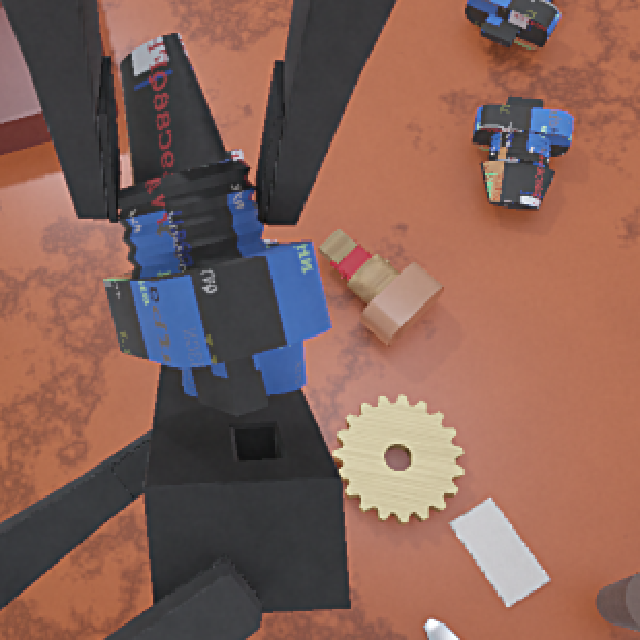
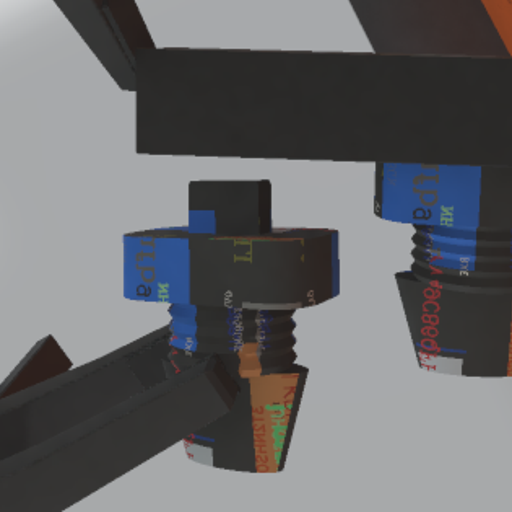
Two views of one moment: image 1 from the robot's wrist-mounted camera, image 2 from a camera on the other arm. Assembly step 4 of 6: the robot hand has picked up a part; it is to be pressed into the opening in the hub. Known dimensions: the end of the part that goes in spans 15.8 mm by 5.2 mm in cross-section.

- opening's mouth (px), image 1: (256, 440)
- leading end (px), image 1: (232, 404)
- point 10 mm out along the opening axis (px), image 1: (251, 376)
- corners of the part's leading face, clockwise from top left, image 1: (200, 403), (229, 394), (267, 406), (236, 416)
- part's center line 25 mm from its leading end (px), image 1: (194, 243)
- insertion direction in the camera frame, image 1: [0.09, 0.99, 0.10]
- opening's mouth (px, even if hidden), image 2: (247, 144)
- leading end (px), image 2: (229, 180)
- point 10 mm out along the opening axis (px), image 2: (247, 194)
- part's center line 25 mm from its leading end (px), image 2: (231, 309)
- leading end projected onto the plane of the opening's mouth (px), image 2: (229, 146)
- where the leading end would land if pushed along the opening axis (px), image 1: (236, 448)
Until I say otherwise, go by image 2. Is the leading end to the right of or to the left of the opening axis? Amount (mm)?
4 mm left
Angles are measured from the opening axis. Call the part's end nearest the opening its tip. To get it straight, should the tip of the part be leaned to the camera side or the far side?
Lean it 9° to the camera side.
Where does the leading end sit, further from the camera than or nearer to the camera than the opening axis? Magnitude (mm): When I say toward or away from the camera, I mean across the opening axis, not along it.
3 mm nearer
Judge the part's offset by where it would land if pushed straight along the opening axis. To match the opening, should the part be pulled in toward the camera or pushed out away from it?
Pushed out
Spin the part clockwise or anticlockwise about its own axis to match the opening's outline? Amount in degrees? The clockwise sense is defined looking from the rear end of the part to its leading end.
20° clockwise
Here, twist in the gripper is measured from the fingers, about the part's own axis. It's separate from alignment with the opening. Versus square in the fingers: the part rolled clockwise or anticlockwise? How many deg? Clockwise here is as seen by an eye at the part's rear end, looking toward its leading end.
20° anticlockwise
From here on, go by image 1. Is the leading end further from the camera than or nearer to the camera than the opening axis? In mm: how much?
3 mm nearer
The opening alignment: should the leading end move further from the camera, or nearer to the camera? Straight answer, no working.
further
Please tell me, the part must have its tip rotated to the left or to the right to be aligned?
To the left.
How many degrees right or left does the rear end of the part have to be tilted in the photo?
9° right.
